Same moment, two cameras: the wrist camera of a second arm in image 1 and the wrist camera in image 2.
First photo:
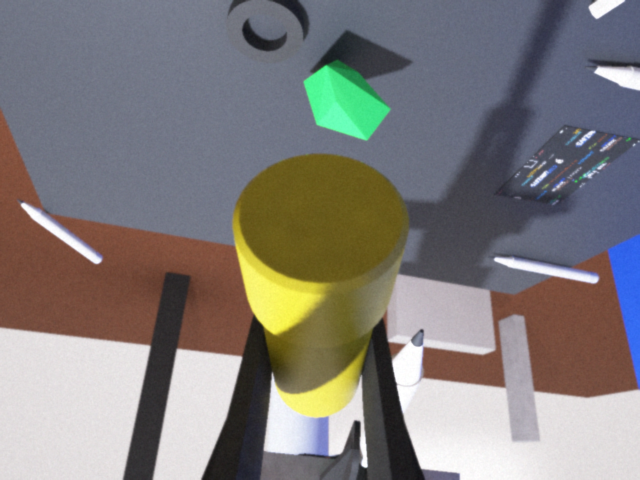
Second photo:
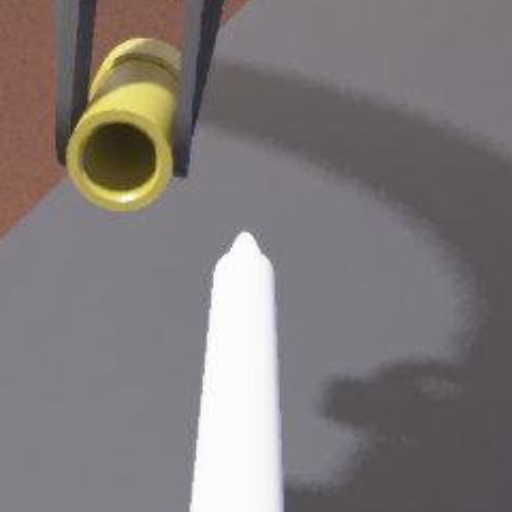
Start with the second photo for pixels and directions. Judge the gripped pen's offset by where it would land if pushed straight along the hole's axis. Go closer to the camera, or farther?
Closer.
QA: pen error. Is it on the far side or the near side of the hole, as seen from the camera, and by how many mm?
Far side, 8.6 mm
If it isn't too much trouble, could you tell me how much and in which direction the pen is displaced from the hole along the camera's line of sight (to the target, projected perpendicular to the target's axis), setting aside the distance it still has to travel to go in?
8.6 mm away from the camera
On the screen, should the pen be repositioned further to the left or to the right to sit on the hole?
It should be repositioned further to the left.
